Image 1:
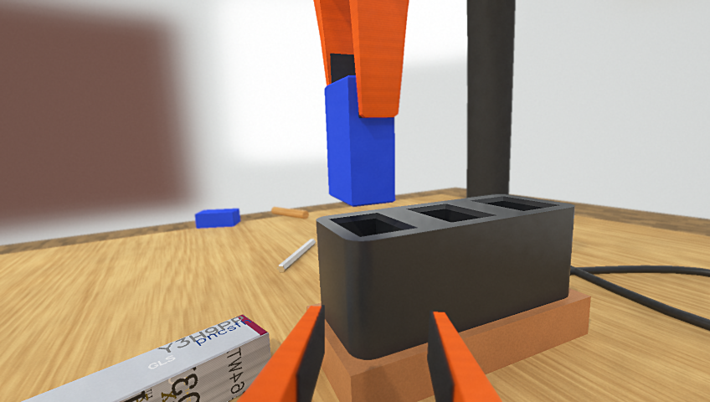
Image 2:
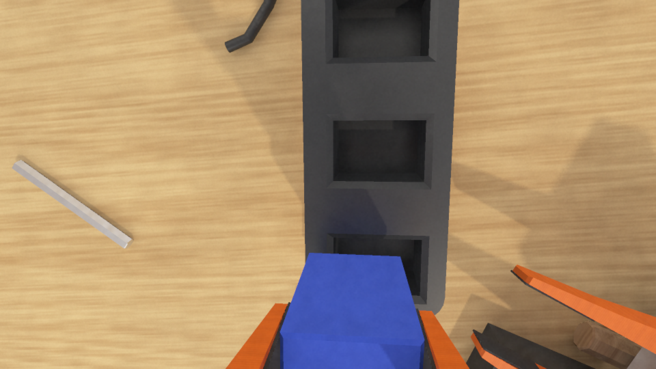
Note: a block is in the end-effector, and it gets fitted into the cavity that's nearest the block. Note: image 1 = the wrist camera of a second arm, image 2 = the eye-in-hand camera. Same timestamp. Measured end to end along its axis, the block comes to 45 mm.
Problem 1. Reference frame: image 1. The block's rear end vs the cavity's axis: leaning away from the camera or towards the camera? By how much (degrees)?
towards, 2°
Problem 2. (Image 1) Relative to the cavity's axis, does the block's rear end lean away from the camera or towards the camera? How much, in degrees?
towards, 2°
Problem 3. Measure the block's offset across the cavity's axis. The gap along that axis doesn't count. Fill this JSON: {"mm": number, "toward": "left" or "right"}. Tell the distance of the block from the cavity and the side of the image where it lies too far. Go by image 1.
{"mm": 4, "toward": "left"}
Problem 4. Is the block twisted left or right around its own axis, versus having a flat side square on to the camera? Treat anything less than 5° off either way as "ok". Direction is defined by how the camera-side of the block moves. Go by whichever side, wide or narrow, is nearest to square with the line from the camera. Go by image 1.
right
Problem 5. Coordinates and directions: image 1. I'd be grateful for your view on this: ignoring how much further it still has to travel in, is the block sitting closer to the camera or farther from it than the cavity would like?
farther
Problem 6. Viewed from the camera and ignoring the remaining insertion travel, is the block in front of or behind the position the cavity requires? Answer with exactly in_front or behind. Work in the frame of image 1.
behind
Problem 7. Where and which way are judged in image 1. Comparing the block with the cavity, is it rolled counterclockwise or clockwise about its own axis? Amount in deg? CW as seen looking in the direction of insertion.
clockwise, 1°
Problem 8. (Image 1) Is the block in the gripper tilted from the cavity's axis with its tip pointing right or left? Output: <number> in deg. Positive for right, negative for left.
-1
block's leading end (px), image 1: (359, 199)
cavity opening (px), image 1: (369, 223)
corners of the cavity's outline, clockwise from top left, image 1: (334, 219), (375, 213), (410, 227), (362, 234)
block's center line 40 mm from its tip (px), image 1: (357, 96)
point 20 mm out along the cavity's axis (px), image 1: (368, 172)
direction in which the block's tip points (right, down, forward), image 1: [0.03, 0.98, 0.20]
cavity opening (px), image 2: (376, 269)
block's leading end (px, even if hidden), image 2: (353, 281)
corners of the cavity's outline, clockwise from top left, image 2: (332, 239), (422, 241), (420, 298), (333, 294)
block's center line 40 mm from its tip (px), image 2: (350, 363)
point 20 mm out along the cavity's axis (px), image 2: (377, 296)
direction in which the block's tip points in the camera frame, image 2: [0.07, -0.17, 0.98]
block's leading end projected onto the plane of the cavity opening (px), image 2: (354, 270)
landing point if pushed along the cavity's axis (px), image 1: (360, 219)
